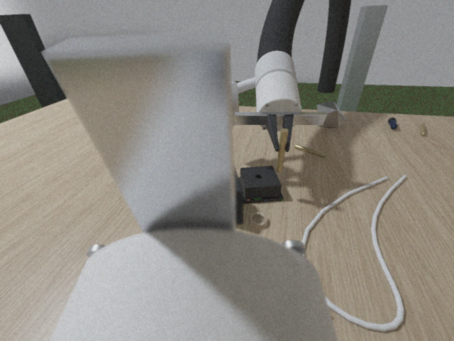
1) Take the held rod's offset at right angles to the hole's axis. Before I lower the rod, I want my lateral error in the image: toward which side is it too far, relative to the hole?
The right.
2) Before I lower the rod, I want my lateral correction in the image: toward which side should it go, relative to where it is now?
The left.
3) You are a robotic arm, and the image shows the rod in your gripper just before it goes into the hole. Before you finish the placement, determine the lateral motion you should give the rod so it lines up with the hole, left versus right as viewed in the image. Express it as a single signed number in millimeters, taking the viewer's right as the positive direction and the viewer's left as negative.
-24.2 mm
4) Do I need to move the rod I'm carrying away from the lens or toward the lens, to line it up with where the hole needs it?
I need to move it away from the lens.
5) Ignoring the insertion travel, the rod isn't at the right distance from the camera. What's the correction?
Move it farther from the camera.
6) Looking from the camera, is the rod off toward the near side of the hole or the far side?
Near side
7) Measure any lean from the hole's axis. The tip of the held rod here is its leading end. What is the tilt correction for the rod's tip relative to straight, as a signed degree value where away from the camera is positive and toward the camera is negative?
-5°
